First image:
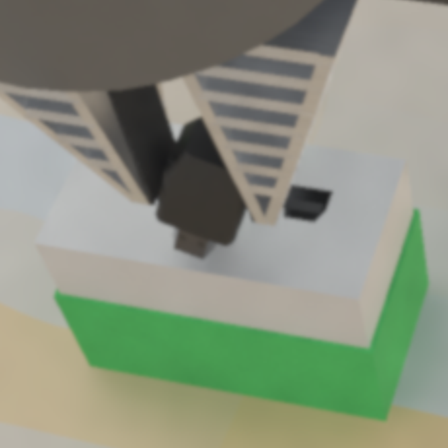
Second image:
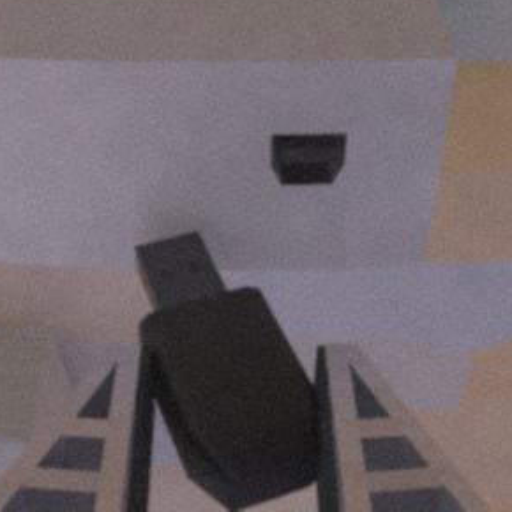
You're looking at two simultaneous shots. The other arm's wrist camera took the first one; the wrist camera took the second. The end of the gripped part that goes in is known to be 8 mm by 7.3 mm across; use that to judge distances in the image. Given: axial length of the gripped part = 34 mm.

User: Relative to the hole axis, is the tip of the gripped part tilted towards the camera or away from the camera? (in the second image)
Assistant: towards
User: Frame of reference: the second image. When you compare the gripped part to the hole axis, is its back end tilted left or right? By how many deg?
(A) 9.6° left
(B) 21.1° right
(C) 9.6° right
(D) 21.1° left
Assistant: B
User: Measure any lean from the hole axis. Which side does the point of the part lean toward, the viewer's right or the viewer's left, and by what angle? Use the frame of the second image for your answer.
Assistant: The viewer's left, 21.1°
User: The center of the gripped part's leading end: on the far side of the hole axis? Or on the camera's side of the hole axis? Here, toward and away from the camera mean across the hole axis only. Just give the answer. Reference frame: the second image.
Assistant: far side
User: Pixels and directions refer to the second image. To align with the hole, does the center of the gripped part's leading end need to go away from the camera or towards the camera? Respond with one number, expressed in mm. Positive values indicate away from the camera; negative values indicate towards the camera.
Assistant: -14
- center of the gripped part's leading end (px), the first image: x=194, y=238
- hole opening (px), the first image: x=305, y=203
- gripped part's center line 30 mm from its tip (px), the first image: x=217, y=156
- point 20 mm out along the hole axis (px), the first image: x=289, y=134
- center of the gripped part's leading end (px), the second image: x=166, y=256
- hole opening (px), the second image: x=308, y=160
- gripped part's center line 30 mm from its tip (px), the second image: x=259, y=452
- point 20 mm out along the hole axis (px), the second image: x=320, y=286
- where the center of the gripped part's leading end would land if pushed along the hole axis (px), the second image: x=167, y=241
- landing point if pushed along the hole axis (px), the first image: x=197, y=246
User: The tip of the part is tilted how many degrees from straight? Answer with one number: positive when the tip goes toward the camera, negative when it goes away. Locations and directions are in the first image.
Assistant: -13.8°
